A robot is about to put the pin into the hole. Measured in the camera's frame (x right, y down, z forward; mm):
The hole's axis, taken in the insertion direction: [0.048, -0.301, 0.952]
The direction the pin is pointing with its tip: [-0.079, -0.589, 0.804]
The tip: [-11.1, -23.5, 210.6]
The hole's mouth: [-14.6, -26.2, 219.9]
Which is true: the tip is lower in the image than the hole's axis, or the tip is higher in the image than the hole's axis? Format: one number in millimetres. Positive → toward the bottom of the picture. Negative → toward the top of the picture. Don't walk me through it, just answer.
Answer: -0.3

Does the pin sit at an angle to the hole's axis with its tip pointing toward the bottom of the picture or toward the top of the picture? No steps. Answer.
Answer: up

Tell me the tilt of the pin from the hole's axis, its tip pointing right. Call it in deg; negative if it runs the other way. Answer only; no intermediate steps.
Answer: -7.2

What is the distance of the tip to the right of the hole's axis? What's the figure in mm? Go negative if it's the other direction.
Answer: 4.0
